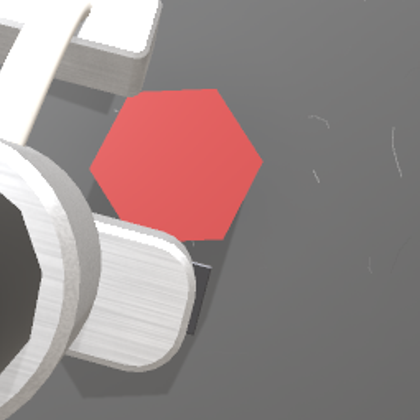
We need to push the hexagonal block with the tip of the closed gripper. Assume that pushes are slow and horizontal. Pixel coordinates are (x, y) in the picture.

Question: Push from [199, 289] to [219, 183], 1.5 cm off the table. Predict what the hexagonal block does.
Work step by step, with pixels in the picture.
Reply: In the picture, it goes mostly up.
The center of mass is at [176, 166].
The push's line passes right of the center of mass.
Pushing up, right of the center of mass, turns it counterclockwise.
Answer: It slides, and turns counterclockwise by about 20° (seen from above).
